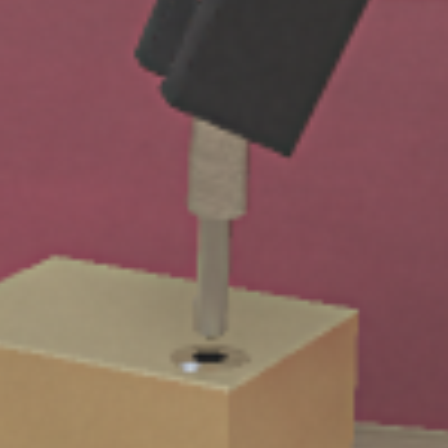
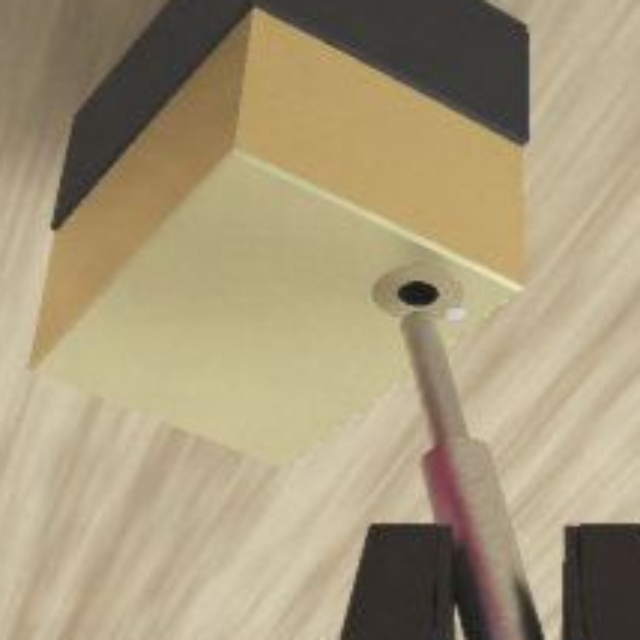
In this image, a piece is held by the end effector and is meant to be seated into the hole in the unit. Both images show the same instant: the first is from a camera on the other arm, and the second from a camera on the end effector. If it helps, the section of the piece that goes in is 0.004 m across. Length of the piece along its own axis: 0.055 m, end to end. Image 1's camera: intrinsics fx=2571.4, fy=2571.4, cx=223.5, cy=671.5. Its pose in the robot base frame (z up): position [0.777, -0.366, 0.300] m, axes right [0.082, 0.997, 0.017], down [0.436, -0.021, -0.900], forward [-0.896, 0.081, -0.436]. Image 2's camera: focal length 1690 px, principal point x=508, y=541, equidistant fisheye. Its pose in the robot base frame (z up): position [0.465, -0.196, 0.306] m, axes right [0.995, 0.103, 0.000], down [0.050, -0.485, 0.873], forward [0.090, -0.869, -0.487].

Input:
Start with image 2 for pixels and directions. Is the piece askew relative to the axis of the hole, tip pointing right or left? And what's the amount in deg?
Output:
left, 14 degrees

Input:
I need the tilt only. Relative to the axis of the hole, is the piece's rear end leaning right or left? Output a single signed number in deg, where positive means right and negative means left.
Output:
14

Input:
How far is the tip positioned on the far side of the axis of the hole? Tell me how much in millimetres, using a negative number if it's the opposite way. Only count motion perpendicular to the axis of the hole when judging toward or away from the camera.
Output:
0.0

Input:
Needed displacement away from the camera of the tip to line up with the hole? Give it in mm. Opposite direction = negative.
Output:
0.0
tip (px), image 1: x=210, y=331
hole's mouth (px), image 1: x=209, y=357
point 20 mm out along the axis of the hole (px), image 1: x=211, y=202
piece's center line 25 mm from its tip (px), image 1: x=220, y=152
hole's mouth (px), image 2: x=418, y=293
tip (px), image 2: x=417, y=318
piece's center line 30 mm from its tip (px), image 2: x=483, y=560
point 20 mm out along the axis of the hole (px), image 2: x=412, y=450
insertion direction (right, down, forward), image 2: [0.00, -0.87, 0.49]
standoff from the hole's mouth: 3.4 mm
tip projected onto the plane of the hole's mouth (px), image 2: x=418, y=293
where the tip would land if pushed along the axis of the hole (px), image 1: x=209, y=357
